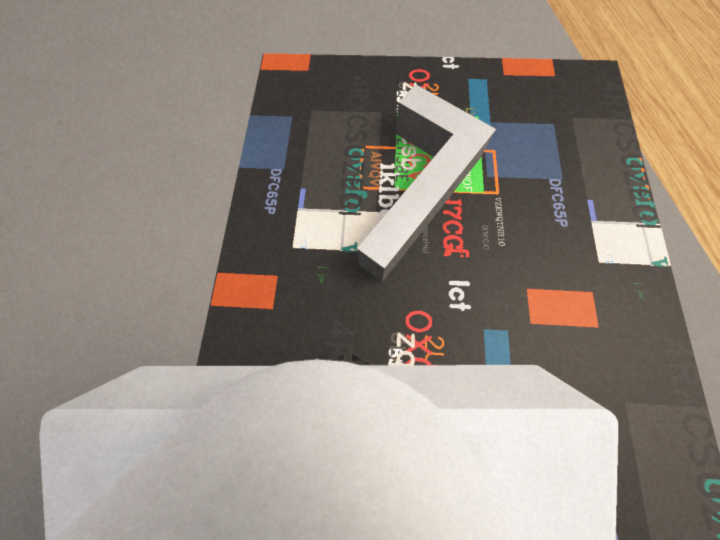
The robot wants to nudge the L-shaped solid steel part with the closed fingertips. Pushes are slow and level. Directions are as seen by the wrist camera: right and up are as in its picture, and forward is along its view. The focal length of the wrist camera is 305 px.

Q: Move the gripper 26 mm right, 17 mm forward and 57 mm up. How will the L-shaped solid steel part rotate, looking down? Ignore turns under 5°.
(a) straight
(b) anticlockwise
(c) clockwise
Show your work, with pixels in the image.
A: The push goes from (348, 360) to (395, 252).
In the image, it goes mostly up.
The center of mass is at (427, 177). Projected to the push's height, it's at (426, 181).
The push's line passes through the center of mass.
Pushing up, through the center of mass, slides it with almost no turn.
Answer: a

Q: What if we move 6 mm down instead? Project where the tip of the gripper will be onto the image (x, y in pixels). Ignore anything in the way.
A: (348, 372)

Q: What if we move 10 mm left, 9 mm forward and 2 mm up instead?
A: (331, 353)

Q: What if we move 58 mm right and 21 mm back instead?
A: (475, 374)

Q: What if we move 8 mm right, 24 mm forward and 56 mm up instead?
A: (363, 254)
